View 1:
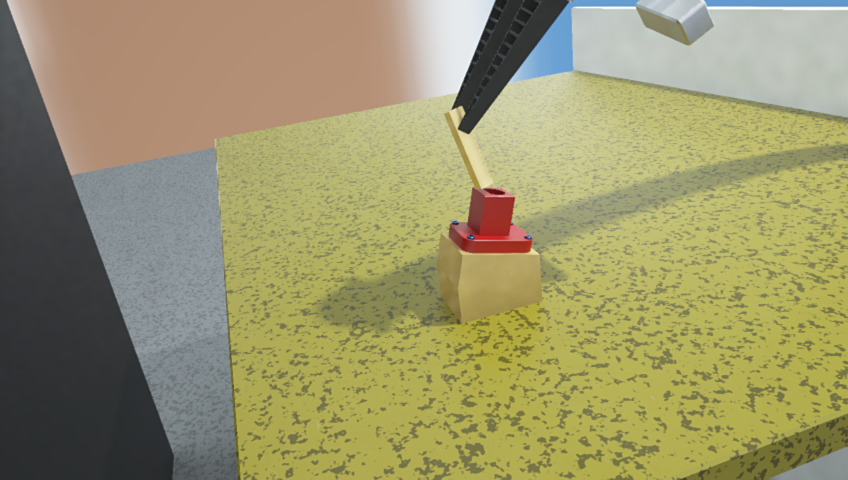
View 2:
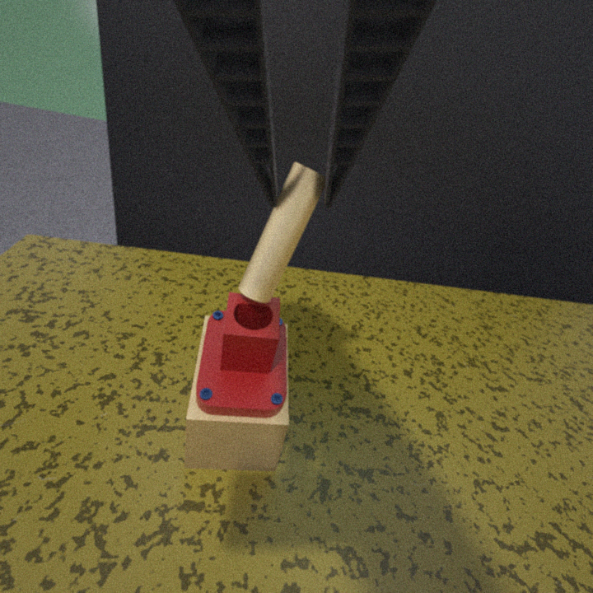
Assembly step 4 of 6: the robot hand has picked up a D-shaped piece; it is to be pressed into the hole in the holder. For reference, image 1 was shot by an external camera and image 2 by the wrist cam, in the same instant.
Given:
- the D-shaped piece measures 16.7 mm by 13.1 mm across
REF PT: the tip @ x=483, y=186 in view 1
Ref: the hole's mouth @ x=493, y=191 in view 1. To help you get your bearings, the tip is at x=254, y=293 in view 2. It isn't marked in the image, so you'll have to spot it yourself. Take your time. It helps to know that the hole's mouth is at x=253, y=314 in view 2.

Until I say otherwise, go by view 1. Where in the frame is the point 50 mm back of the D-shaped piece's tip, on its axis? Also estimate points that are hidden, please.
x=458, y=126

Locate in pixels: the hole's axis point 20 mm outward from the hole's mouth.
x=497, y=166

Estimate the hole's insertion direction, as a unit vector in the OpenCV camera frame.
[-0.11, 0.94, 0.32]

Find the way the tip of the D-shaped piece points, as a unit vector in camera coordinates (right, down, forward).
[0.40, 0.90, 0.17]

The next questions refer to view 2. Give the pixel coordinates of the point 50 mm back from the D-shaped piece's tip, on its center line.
x=298, y=198

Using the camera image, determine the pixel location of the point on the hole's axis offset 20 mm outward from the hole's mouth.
x=258, y=285

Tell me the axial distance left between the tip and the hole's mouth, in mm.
4 mm

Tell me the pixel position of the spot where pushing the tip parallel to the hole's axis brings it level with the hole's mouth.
x=253, y=299

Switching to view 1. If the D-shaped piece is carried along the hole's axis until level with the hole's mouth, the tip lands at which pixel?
x=482, y=191

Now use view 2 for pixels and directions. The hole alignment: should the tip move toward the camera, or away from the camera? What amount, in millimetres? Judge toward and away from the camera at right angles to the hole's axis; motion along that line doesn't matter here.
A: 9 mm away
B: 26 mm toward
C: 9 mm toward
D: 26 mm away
C

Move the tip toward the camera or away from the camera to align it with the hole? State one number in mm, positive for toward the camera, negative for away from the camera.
9

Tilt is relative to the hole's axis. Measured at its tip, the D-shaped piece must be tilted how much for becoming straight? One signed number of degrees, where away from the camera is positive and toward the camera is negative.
+28°

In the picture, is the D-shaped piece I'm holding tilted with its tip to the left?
Yes

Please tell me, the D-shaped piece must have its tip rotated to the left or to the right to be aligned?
To the right.

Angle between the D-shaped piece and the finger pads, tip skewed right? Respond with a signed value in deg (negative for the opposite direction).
-26

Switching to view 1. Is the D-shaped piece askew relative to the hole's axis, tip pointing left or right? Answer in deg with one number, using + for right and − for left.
31

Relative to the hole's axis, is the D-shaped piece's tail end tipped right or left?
Left
